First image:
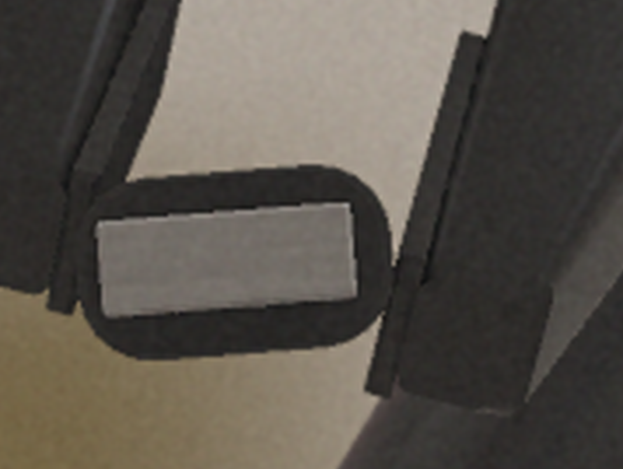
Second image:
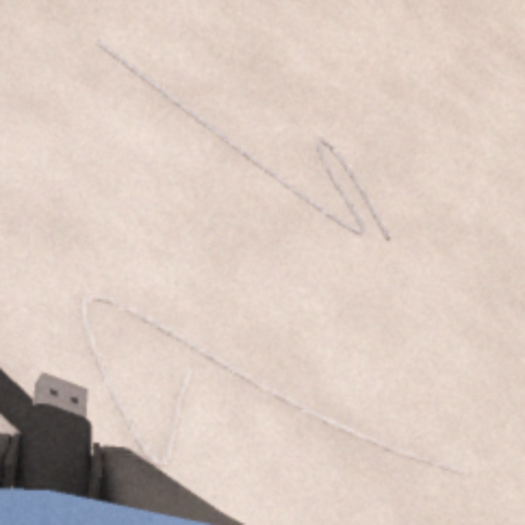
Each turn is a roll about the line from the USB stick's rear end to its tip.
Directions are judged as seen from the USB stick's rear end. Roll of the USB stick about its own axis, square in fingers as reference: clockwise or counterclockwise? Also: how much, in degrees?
clockwise, 19°
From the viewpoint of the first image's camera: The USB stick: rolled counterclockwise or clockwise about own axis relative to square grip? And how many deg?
counterclockwise, 19°
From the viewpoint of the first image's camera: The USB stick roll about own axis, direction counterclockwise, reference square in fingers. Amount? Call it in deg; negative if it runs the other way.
19
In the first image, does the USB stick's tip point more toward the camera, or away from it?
toward
